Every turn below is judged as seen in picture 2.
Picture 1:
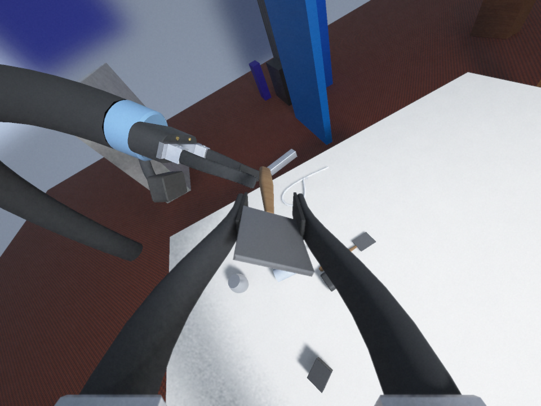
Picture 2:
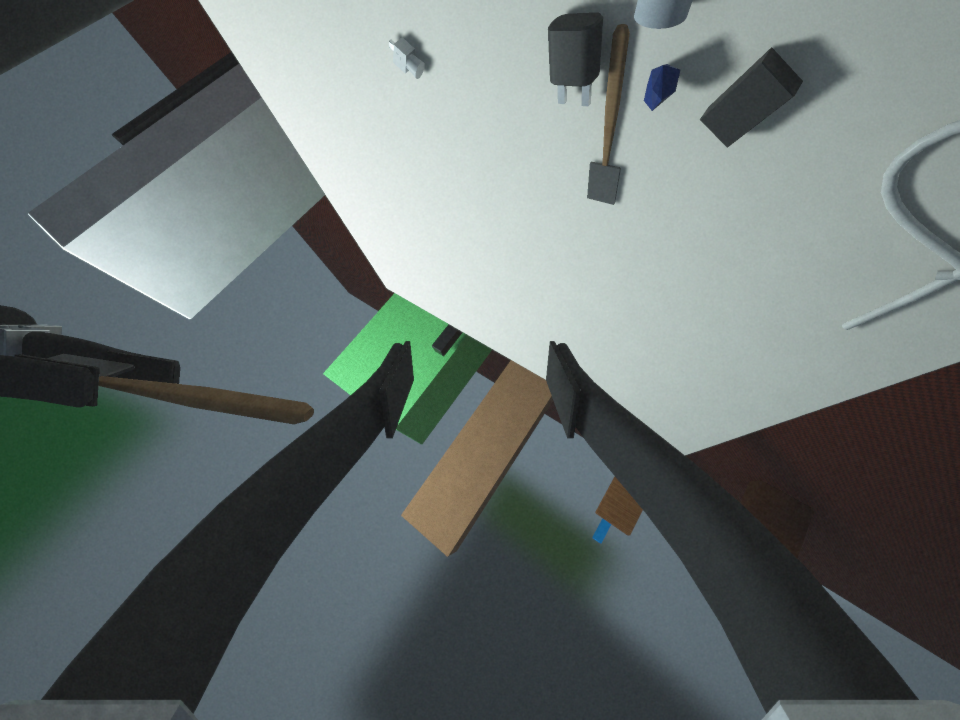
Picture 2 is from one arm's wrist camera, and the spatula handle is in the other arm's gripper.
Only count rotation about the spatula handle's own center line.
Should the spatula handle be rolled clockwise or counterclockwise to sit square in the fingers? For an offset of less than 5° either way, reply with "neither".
Clockwise
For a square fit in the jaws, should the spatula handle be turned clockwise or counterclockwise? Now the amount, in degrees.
18° clockwise
